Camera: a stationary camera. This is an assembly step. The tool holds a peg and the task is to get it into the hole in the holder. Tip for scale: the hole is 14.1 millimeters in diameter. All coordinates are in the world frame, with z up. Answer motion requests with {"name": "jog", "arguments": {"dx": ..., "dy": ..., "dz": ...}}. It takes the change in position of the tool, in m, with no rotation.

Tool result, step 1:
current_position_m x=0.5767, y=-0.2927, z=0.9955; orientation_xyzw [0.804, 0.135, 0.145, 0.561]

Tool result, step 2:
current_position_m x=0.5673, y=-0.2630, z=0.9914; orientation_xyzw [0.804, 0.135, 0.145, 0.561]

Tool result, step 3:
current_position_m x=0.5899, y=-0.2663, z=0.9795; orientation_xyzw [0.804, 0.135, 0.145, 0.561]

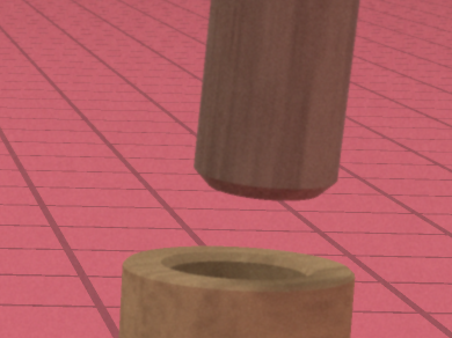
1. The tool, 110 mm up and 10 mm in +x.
{"name": "jog", "arguments": {"dx": 0.0100, "dy": 0.0000, "dz": 0.1100}}

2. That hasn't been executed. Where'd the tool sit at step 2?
x=0.5673, y=-0.2630, z=0.9914

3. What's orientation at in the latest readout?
[0.804, 0.135, 0.145, 0.561]

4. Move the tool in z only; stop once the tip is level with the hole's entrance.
{"name": "jog", "arguments": {"dx": 0.0000, "dy": 0.0000, "dz": -0.0095}}
